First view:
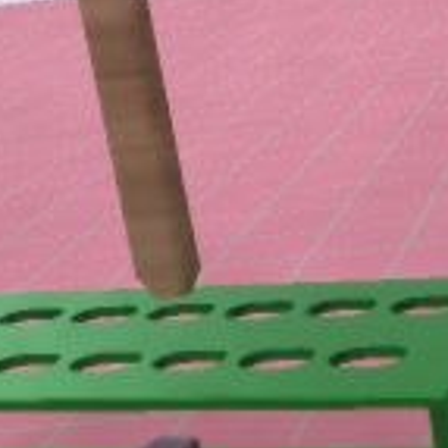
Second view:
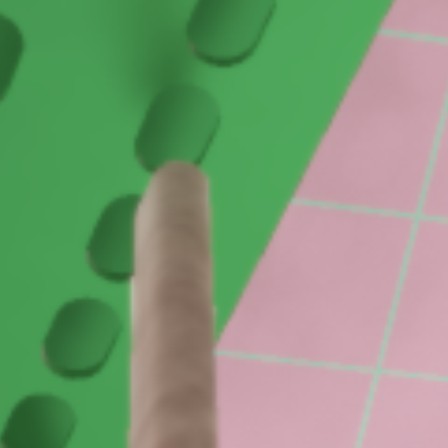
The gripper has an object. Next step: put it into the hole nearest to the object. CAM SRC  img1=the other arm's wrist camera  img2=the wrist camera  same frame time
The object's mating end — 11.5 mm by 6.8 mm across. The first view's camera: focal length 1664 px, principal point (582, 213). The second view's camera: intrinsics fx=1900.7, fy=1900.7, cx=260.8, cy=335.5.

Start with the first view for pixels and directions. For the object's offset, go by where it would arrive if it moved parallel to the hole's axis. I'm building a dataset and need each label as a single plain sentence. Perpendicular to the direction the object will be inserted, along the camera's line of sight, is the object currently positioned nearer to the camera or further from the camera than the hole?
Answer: It is positioned further from the camera.

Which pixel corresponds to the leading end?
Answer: (172, 294)

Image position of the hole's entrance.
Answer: (189, 359)

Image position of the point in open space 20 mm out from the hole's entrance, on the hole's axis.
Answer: (166, 247)

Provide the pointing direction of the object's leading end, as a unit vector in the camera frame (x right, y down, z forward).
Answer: [0.13, 0.96, 0.26]

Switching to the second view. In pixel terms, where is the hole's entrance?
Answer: (177, 132)

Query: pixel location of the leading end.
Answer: (171, 185)

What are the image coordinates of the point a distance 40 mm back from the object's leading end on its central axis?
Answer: (173, 391)

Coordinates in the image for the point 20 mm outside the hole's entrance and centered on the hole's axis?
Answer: (178, 219)

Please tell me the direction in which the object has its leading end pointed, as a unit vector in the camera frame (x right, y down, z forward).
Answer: [-0.04, -0.58, 0.82]

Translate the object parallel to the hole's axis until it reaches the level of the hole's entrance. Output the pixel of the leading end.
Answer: (171, 136)

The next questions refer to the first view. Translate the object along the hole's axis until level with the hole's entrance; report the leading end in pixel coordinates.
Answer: (186, 359)

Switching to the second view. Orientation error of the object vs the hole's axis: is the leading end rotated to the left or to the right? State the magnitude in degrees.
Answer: 0°
